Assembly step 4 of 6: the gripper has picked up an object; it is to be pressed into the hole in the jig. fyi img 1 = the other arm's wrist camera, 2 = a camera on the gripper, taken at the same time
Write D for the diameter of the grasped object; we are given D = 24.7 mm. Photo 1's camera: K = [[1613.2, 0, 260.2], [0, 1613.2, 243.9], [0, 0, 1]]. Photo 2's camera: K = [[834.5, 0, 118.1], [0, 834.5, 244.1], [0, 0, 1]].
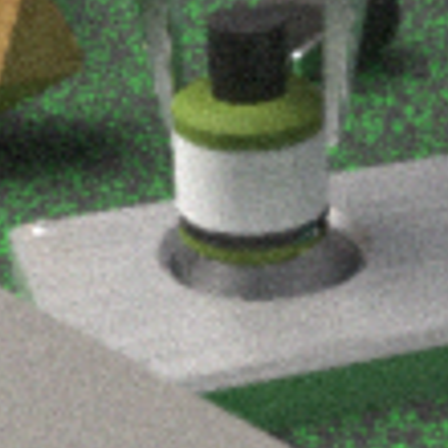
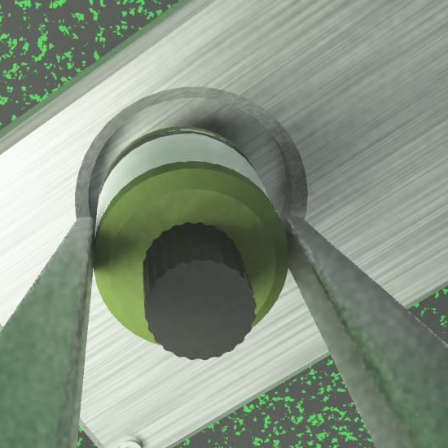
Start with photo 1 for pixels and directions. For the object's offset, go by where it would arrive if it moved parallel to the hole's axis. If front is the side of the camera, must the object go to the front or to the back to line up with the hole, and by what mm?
To the front, 1.1 mm.
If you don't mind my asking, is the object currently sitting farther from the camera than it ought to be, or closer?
farther
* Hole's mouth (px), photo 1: (265,247)
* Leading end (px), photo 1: (254,237)
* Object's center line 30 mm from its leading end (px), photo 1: (247,67)
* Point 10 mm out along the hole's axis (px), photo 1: (262,192)
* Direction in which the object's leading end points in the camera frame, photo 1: [0.04, 0.89, 0.46]
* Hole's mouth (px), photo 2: (190,203)
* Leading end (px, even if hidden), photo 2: (179,202)
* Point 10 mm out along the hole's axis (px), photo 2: (196,224)
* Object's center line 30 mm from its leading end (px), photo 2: (194,281)
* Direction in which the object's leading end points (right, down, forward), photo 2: [0.01, -0.36, 0.93]
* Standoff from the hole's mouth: 1.4 mm
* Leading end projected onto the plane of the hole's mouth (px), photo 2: (178,199)
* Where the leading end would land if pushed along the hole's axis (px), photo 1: (255,244)
